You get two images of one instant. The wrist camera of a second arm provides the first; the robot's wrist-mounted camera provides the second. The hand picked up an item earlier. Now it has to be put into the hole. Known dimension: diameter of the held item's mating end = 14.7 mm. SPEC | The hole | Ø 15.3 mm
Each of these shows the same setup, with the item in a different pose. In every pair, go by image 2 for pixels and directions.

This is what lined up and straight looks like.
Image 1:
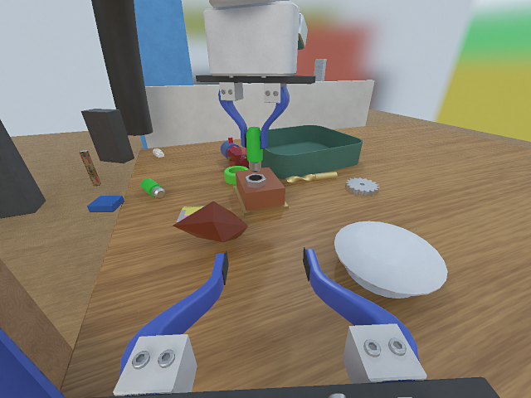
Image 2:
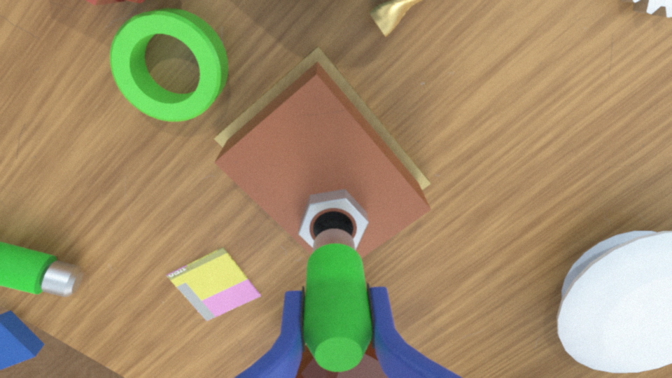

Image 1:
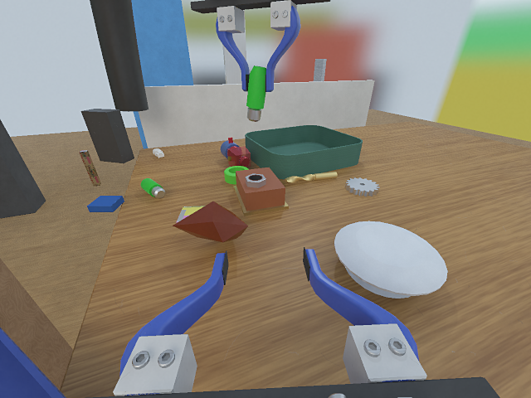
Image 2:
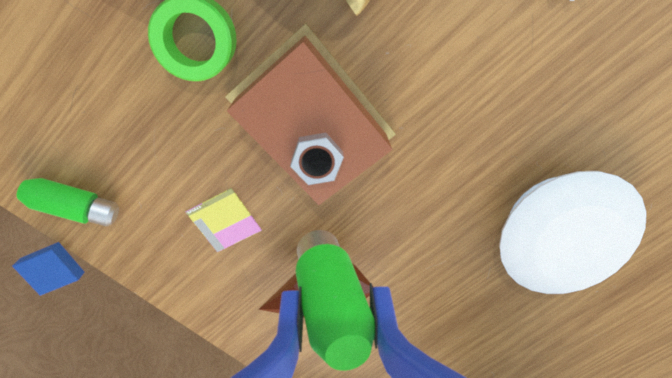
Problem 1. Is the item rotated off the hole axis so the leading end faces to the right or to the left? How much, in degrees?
10° left

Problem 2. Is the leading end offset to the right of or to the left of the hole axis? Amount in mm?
0.7 mm right

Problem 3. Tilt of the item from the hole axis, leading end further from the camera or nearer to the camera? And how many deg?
1° further
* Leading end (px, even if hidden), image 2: (316,244)
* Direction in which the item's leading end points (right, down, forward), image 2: [-0.20, -0.43, 0.88]

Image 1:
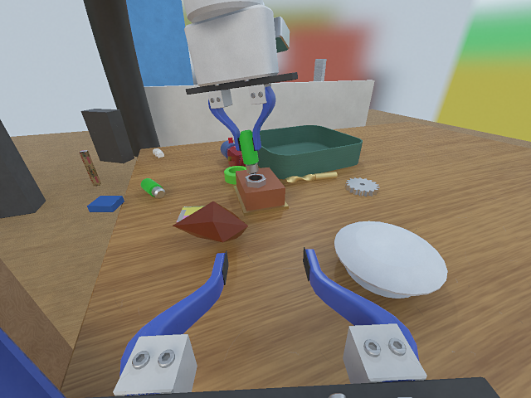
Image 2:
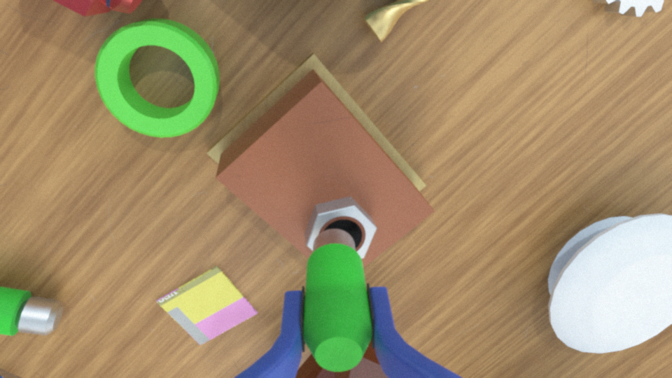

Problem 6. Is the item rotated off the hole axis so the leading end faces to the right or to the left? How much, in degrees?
8° right

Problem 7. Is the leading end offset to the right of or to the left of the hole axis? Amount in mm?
3.5 mm left
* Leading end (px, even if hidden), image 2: (333,243)
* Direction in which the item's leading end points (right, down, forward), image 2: [-0.03, -0.44, 0.90]

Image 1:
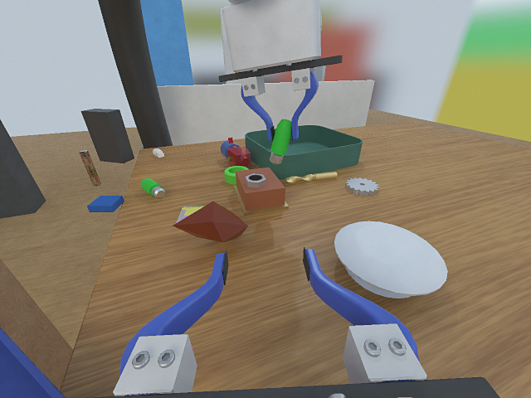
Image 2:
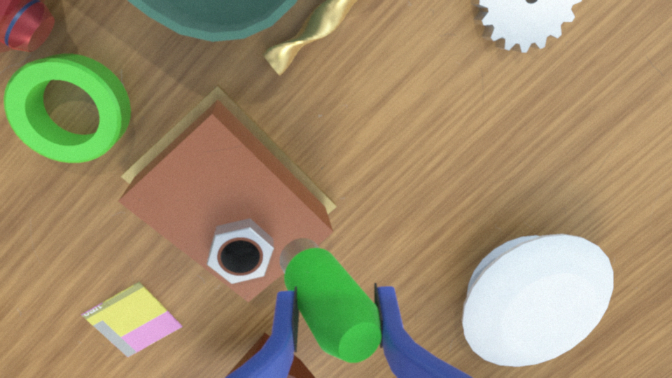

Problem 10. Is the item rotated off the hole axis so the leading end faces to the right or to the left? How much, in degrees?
13° left

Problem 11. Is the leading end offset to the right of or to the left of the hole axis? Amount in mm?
21.2 mm right

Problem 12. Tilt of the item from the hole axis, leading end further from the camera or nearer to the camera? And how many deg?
4° further
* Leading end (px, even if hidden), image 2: (297,254)
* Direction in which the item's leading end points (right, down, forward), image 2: [-0.39, -0.31, 0.87]
